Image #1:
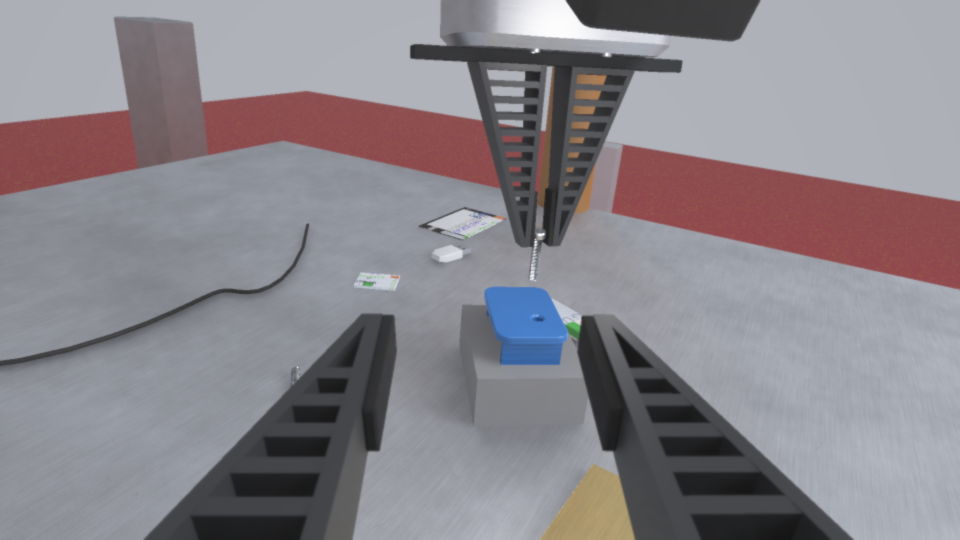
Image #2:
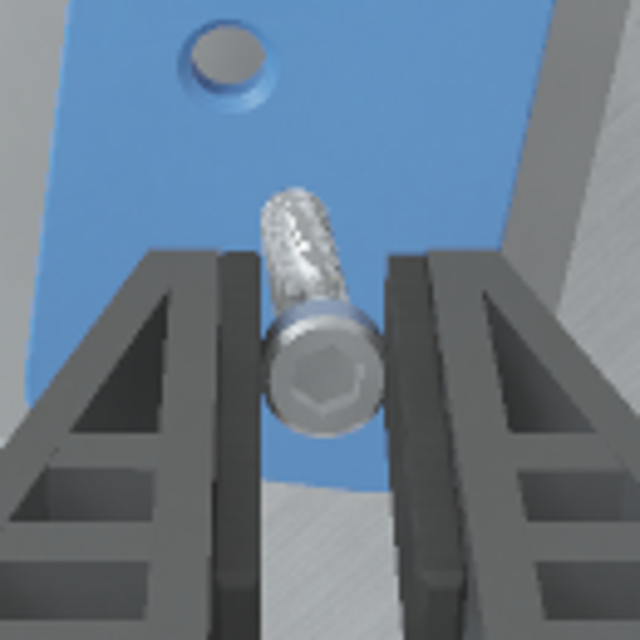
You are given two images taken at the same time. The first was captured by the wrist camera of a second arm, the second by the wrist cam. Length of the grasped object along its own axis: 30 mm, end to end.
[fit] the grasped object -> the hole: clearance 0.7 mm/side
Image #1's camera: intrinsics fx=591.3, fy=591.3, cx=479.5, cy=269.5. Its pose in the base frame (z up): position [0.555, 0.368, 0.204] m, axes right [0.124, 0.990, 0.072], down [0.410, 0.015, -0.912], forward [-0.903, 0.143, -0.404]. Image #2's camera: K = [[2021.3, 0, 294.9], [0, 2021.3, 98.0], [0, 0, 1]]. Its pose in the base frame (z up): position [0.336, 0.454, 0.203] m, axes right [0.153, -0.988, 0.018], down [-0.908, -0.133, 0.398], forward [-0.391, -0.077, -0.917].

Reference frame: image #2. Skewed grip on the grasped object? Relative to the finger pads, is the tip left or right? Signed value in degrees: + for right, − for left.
-2.7
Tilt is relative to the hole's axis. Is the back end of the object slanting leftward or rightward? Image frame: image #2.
It slants rightward.
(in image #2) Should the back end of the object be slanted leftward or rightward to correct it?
It should be slanted leftward.
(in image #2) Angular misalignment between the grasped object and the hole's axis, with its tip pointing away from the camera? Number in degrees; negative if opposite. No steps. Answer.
8.3
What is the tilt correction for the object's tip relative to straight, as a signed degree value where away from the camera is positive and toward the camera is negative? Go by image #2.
-8.3°
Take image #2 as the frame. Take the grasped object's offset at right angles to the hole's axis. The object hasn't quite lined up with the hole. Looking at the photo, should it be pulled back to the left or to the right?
It should be pulled back to the left.
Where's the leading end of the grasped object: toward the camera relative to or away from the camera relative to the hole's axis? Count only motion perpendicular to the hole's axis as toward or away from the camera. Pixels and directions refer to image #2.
away
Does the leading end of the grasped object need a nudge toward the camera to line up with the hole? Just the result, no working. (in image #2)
yes
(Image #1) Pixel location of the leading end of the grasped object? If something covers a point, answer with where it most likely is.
[532, 278]
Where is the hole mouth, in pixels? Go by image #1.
[537, 318]
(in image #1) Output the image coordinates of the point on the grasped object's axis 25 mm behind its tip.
[537, 238]
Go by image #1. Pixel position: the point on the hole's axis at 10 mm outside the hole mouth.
[539, 302]
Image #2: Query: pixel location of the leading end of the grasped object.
[293, 219]
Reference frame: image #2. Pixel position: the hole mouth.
[228, 67]
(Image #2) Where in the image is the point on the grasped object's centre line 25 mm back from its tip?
[320, 351]
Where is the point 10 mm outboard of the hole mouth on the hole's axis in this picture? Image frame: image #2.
[226, 116]
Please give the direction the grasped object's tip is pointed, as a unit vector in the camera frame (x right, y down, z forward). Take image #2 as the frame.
[-0.07, -0.26, 0.96]
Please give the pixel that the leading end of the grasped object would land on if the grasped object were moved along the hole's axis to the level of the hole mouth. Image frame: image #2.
[288, 91]
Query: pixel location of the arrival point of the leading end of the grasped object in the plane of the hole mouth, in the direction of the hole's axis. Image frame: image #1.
[527, 316]
